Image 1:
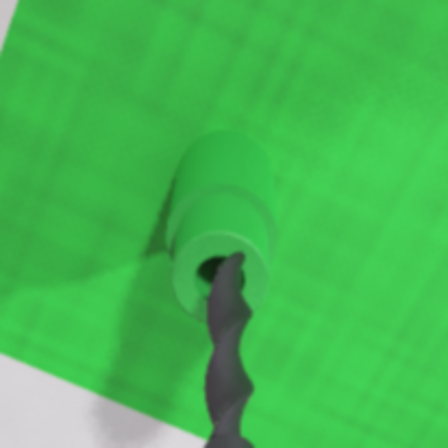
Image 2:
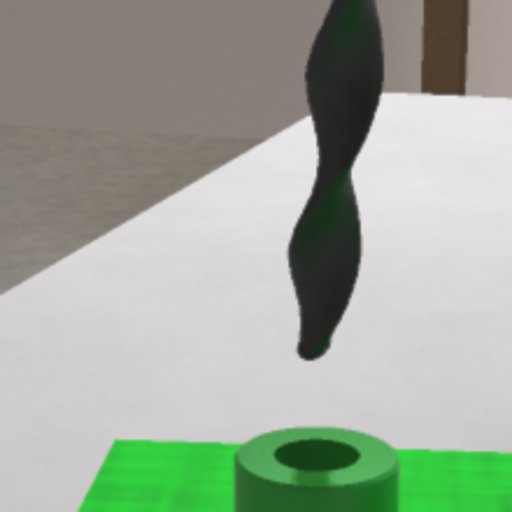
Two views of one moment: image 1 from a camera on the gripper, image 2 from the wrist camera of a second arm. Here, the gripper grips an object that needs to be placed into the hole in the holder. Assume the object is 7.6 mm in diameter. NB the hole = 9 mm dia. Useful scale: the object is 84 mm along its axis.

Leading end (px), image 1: (230, 267)
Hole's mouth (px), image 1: (219, 280)
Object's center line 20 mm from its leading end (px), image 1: (229, 339)
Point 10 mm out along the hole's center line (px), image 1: (218, 301)
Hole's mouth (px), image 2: (317, 454)
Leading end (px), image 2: (314, 344)
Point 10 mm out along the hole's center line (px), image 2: (318, 363)
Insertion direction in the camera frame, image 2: [-0.01, 0.95, 0.32]
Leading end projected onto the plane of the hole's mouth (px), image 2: (313, 433)
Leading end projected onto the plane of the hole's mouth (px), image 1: (230, 247)

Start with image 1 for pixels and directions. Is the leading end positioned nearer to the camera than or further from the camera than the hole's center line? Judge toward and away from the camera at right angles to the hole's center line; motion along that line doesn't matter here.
Nearer

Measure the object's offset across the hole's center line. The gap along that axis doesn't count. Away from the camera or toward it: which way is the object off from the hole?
toward

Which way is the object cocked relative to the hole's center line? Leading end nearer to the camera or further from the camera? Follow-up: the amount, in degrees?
Nearer, 12.4 degrees

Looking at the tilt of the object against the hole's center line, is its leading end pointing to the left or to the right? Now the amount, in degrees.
Left, 1.0 degrees
